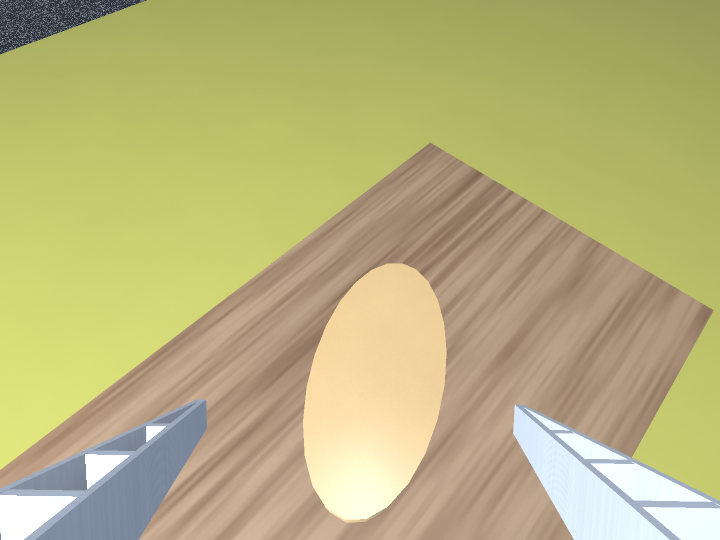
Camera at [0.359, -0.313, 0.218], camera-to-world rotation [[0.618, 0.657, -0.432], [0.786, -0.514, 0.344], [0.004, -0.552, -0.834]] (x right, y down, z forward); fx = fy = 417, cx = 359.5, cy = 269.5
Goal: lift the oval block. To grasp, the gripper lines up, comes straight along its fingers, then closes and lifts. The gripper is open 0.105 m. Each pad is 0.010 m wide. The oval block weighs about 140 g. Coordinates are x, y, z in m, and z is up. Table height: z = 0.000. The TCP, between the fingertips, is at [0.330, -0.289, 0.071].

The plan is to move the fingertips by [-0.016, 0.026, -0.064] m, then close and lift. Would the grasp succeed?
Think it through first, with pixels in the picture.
Open fingertips: [277, 389] and [484, 392]
Their height above the table: 0.007 m
Way in: clear.
The fingers overlap it by 0.026 m from their tips.
Width at the pads: 0.064 m
Once gripped, the pads press on it head-on.
Weight: about 140 g
Center of mass: [377, 378]
The pads can hold that.
Answer: Yes
